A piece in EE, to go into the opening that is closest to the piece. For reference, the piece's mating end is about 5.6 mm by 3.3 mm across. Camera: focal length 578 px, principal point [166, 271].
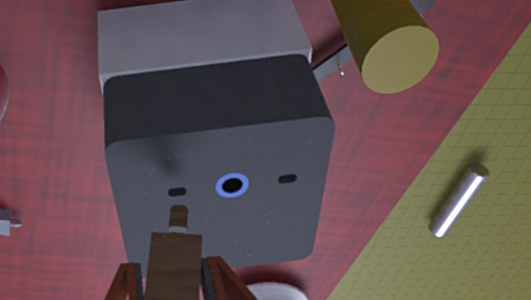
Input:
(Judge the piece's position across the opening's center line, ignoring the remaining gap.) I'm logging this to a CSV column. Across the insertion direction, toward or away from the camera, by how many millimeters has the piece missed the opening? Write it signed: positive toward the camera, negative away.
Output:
1
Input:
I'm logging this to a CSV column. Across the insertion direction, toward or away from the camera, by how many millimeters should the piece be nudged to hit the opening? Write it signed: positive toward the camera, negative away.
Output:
-1
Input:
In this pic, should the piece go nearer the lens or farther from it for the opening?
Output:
Farther
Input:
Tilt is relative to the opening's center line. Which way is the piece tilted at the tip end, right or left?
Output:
Right
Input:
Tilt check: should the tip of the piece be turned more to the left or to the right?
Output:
left
